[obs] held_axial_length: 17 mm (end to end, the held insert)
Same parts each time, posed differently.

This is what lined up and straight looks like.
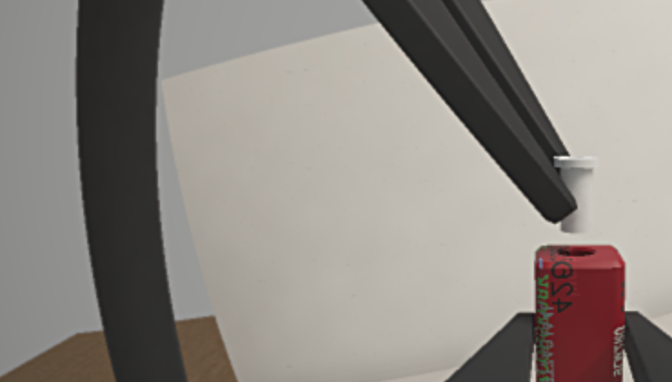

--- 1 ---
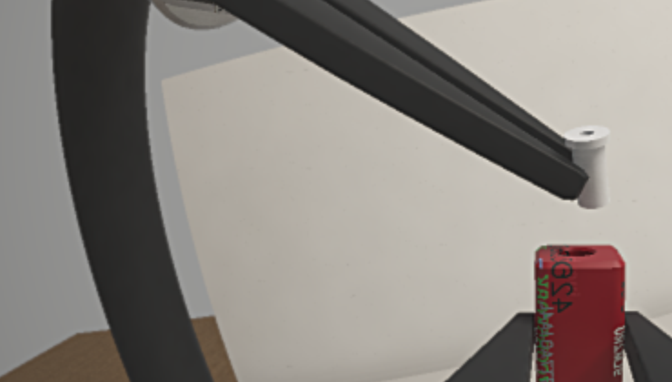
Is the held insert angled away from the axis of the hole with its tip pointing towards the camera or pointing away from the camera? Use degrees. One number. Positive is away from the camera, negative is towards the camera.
17
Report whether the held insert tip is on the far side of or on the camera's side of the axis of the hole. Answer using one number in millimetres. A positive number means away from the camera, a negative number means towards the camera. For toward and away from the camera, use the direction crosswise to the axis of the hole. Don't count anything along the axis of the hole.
0.9
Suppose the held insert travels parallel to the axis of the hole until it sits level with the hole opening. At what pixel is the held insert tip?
(593, 250)

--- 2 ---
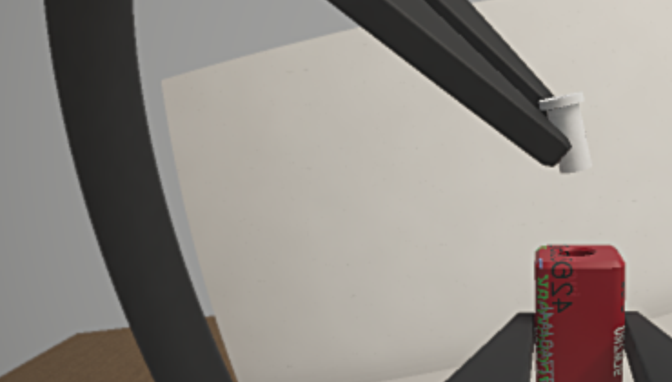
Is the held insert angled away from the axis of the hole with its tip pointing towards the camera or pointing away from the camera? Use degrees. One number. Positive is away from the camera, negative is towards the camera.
5
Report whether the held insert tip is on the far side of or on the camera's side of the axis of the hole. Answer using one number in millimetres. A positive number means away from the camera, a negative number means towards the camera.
-0.3
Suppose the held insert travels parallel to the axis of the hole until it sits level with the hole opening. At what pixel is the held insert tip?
(575, 251)

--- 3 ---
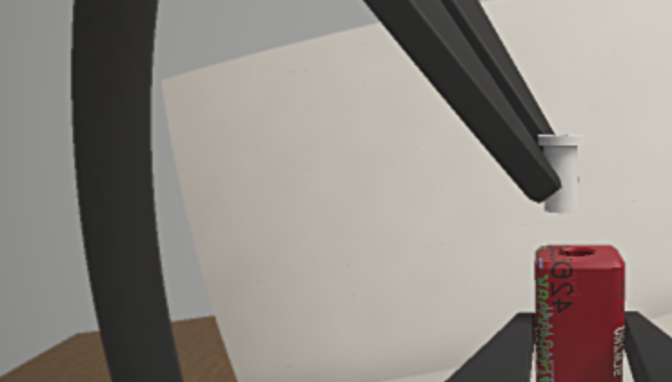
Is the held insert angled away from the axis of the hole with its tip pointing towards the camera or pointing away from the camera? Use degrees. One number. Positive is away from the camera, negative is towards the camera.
0
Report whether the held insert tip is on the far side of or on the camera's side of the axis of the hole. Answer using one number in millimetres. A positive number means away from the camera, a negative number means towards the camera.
-2.6
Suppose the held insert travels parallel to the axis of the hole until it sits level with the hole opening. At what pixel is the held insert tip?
(560, 254)

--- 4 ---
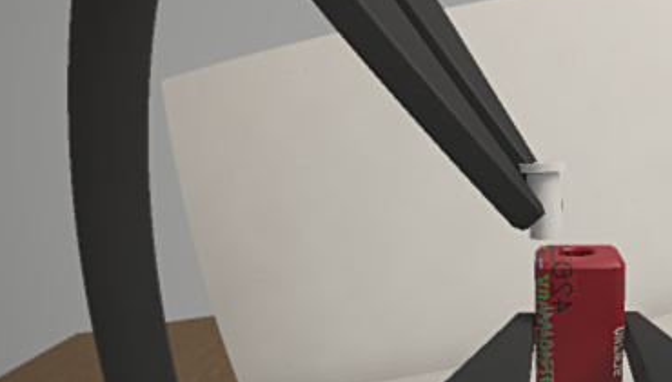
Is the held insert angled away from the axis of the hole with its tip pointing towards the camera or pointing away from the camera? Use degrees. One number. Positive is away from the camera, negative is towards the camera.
-4
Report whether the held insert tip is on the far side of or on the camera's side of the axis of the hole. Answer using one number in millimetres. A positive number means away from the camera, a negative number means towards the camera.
-3.2
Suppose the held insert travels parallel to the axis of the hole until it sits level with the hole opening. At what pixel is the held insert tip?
(546, 254)

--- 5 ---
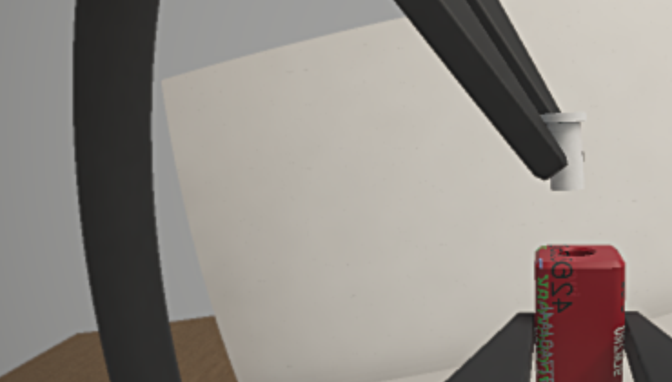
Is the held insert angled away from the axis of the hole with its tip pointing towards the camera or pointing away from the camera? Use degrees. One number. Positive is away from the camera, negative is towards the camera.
-1
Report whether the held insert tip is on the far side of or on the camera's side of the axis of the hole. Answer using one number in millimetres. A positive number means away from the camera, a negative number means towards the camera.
-3.6
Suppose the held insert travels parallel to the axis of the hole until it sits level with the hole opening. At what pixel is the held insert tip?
(567, 255)

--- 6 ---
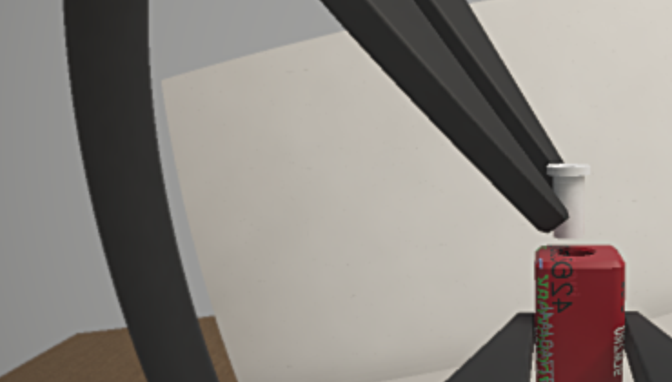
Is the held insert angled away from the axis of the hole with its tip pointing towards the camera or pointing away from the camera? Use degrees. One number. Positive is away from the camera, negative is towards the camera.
0
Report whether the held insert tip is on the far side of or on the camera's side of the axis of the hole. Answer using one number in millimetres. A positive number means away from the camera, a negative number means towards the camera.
3.1
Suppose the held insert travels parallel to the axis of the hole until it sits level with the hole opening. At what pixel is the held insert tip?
(568, 248)

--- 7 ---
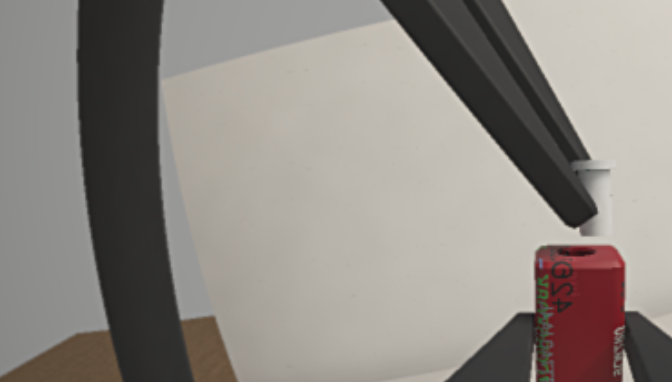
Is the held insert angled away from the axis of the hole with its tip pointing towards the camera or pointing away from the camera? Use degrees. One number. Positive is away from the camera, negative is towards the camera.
-6
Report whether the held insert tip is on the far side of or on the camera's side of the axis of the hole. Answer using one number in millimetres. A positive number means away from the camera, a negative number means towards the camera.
-2.5
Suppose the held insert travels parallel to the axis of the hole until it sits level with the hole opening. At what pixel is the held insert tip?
(596, 254)
